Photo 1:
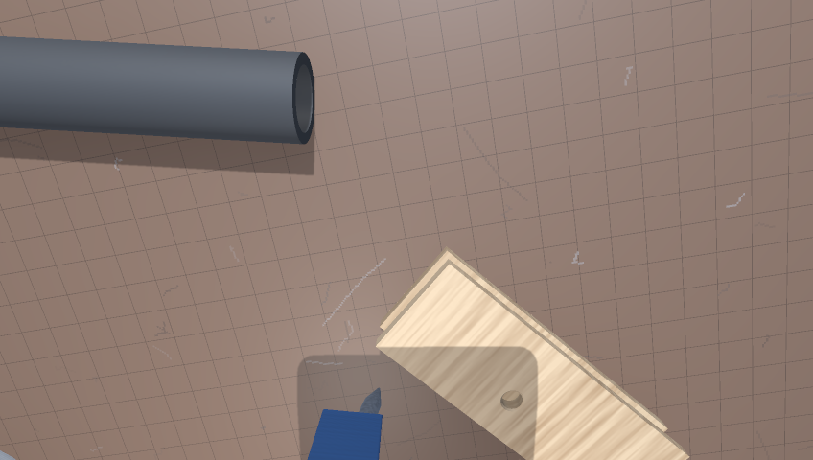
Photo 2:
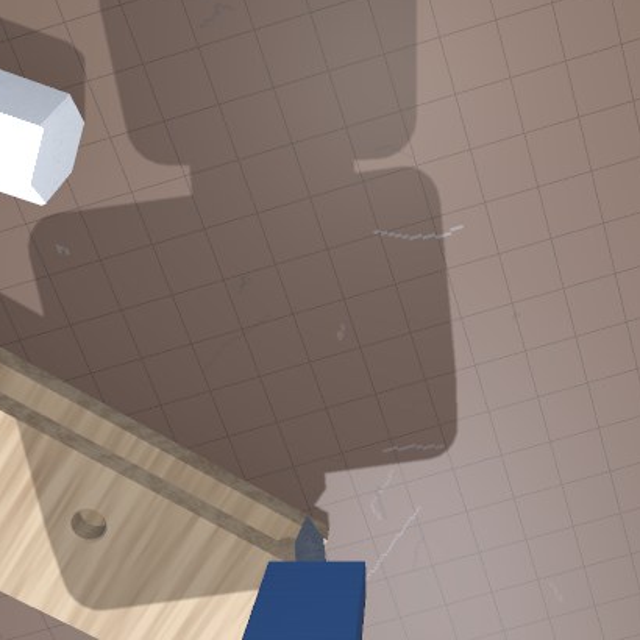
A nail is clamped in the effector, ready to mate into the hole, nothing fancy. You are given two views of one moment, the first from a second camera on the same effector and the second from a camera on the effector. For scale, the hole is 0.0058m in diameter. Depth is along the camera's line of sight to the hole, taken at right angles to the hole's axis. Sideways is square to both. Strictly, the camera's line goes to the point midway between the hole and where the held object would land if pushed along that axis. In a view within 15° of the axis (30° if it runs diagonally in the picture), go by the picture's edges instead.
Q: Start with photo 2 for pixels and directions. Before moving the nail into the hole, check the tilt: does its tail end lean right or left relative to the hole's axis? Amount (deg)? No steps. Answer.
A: 8.0 degrees right

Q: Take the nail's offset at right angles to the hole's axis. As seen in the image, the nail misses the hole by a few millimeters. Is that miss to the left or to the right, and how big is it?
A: To the right, 34 mm

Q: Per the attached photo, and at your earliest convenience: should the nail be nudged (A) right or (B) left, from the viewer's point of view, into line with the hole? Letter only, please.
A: B

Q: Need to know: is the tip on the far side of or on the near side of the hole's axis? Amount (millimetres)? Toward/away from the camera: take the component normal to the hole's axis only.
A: 16 mm to the near side

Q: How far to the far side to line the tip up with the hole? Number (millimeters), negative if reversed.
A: 16

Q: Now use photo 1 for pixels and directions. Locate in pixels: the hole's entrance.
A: (512, 401)

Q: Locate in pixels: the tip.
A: (379, 388)

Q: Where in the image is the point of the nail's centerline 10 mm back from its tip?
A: (369, 409)

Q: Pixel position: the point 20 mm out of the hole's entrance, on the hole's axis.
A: (528, 451)

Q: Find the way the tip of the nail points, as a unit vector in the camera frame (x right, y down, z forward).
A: [0.18, -0.22, 0.96]

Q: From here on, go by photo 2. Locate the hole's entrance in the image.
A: (87, 526)

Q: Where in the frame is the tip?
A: (307, 518)

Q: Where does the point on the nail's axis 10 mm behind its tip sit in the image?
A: (310, 554)

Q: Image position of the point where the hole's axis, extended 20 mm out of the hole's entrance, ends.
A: (33, 607)

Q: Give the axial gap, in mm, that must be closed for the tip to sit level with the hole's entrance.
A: 0 mm

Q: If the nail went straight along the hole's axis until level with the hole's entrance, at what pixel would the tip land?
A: (307, 517)

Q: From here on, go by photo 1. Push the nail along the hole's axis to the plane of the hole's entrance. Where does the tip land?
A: (379, 388)

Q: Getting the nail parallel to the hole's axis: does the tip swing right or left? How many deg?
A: 8.4 degrees left
